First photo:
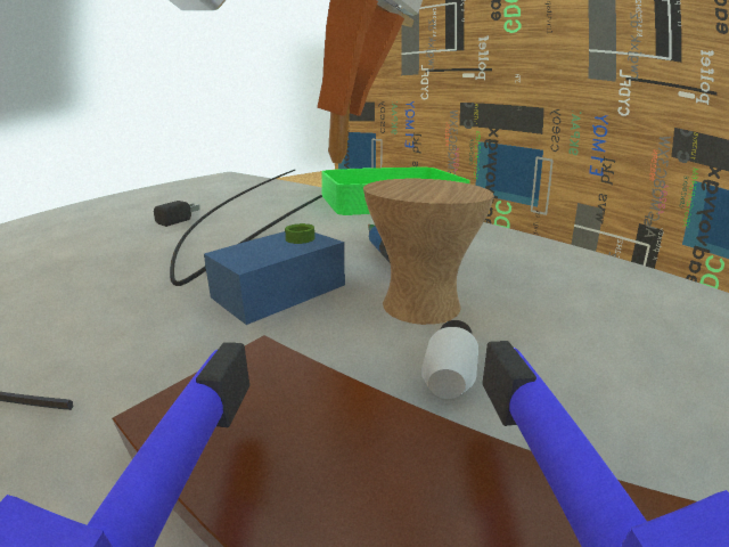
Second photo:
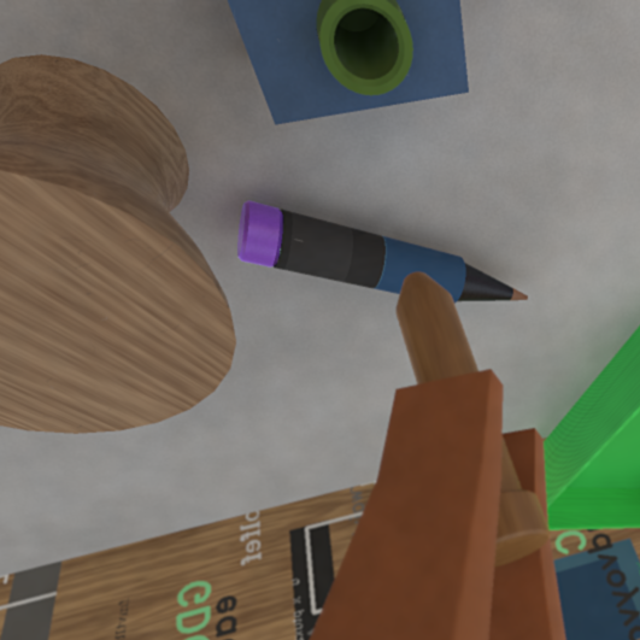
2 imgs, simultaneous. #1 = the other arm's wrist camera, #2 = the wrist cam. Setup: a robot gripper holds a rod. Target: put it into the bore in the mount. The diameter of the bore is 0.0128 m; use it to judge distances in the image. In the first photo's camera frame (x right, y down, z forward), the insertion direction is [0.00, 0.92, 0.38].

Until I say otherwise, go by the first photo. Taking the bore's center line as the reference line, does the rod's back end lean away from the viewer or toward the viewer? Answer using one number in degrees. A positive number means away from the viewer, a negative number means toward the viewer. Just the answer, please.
7
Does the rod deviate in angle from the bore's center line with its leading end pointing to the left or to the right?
Left
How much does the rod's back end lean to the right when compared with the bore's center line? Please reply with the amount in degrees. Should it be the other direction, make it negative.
4
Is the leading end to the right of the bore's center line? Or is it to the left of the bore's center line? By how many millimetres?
24.1 mm right
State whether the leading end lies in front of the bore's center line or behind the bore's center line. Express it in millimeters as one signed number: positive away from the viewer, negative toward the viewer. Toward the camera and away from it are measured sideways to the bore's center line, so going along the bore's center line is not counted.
16.7
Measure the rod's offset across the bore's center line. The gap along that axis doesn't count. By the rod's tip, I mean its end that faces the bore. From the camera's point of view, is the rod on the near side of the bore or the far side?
The far side.
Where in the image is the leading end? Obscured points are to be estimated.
(336, 163)
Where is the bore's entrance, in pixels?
(299, 227)
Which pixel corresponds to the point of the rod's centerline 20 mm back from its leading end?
(338, 131)
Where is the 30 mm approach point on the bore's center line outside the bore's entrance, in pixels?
(297, 178)
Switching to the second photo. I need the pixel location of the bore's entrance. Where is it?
(367, 47)
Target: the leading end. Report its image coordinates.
(416, 281)
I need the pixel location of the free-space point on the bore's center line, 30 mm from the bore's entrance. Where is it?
(390, 121)
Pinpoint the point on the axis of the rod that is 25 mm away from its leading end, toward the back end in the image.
(448, 378)
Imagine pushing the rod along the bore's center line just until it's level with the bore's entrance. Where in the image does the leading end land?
(389, 183)
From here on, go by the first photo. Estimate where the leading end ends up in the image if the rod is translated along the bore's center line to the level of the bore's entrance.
(337, 219)
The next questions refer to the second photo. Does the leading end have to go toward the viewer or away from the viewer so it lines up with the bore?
Toward
